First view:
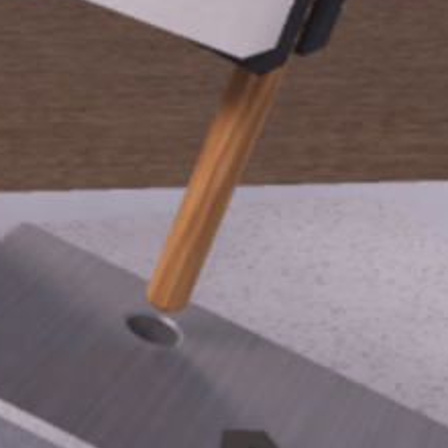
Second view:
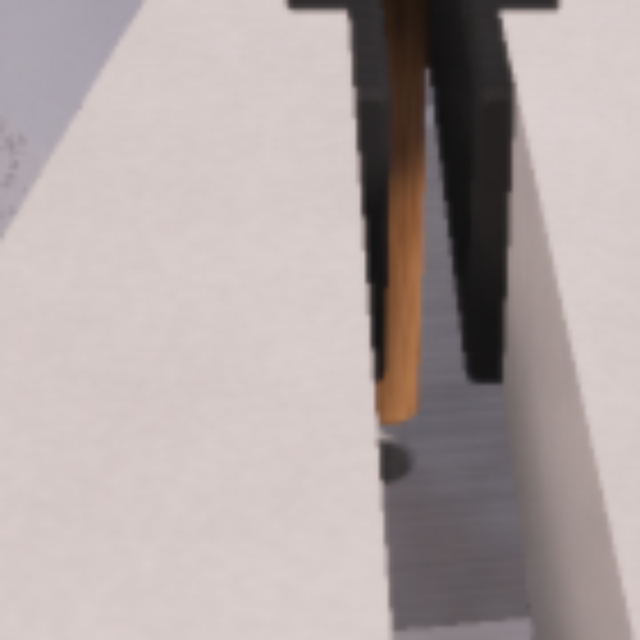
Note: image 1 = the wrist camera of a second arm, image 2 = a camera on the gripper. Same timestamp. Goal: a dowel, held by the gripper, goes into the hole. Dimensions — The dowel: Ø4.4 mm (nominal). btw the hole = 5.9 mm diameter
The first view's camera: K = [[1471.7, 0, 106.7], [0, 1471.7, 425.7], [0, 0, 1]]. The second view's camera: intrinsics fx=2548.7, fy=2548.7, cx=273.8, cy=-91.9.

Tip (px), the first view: (164, 304)
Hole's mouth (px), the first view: (154, 327)
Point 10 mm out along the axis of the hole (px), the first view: (187, 246)
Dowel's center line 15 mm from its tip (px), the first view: (216, 176)
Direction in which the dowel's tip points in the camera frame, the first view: [-0.32, 0.79, 0.53]
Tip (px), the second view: (388, 413)
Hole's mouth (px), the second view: (370, 457)
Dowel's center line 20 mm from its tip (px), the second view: (393, 174)
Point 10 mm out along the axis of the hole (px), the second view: (372, 342)
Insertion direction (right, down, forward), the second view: [0.00, 0.92, 0.40]
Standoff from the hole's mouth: 3.6 mm
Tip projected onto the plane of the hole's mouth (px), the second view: (387, 454)
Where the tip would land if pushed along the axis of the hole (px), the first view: (152, 333)

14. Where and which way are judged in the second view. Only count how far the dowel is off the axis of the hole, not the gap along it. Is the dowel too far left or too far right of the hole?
right

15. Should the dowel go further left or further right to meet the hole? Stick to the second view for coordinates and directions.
left
